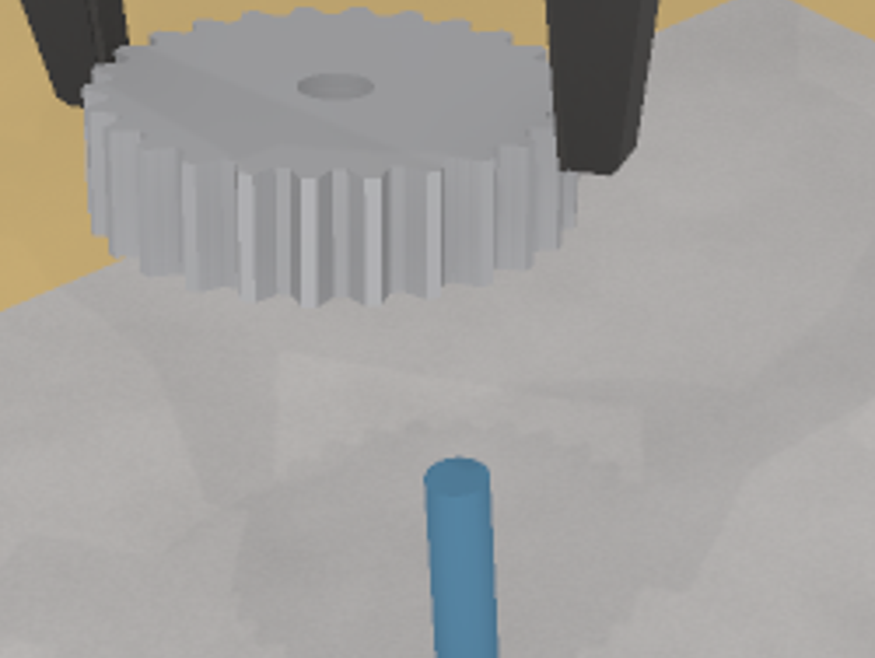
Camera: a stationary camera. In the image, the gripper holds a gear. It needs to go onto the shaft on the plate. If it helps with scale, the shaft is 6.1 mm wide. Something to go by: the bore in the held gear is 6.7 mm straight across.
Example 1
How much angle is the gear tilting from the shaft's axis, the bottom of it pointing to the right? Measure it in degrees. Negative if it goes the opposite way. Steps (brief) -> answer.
Bottom at (336, 206)
10 mm back along its center line: (336, 101)
If it were straight, that would be at (329, 108)
The difference has a component of 7.1 px to the right
At about 11.76 px/mm, that's 7.1 / 11.76 = 0.6 mm
Its upper end leans asin(0.6 / 10) = 3° that way, so its bottom points to the left
=> -3
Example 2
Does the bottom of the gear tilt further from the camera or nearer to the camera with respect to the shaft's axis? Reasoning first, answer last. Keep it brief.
If it were straight, the gear would be seen about 59° from end-on
It's seen about 67° from end-on
Its upper end leans 67 - 59 = 8° further from the camera, so its bottom points nearer to the camera
=> nearer
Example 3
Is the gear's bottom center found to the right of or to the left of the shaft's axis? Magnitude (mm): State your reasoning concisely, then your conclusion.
Bottom at (336, 206), shaft at (457, 476)
Gap along the axis ≈ 29.4 mm
Pushed straight on, it lands at (357, 475)
Its miss has a component of 99.3 px to the left
Scale that way ≈ 10.89 px/mm
Offset = 99.3 / 10.89 = 9.1 mm
=> 9.1 mm left
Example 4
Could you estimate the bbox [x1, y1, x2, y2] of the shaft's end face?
[424, 457, 489, 496]
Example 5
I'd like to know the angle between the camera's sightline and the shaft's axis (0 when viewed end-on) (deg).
54
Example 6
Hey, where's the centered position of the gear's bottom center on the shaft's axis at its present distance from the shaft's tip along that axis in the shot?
(442, 208)
